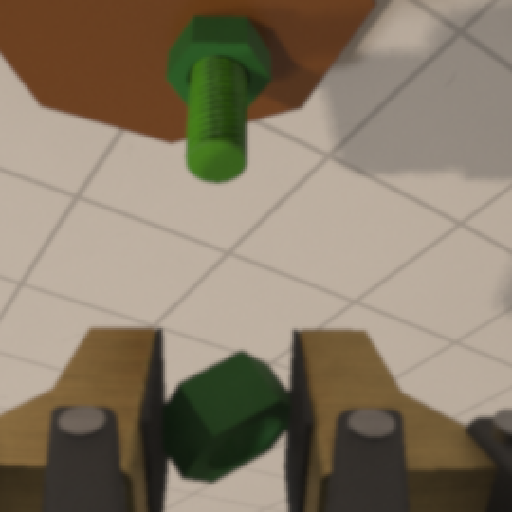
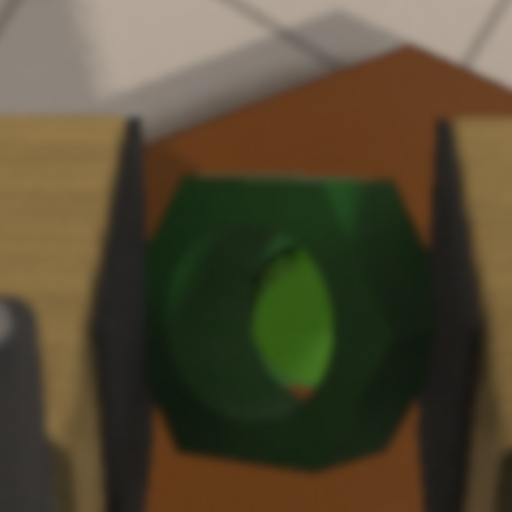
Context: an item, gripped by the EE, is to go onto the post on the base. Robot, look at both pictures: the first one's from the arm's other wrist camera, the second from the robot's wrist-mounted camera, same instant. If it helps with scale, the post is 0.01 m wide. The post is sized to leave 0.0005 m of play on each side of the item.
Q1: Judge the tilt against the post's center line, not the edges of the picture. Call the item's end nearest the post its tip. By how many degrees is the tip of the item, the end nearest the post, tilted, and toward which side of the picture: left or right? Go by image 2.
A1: 32° to the right

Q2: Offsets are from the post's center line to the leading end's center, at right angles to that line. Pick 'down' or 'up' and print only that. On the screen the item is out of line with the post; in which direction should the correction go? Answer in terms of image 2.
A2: down

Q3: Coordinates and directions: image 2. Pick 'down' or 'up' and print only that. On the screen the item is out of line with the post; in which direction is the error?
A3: up

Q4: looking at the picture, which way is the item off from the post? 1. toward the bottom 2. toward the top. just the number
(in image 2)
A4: 2
